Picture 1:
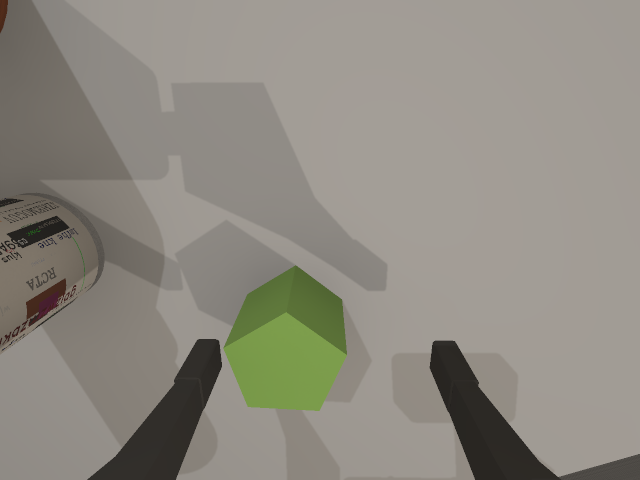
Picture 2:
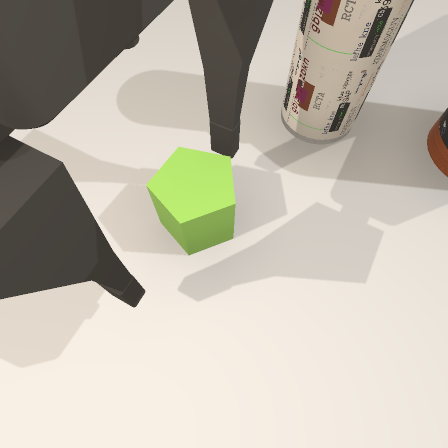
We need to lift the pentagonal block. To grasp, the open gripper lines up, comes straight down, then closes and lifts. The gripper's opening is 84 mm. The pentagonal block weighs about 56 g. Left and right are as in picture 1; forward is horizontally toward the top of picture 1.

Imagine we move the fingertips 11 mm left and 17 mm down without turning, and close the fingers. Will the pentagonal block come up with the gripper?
Yes.
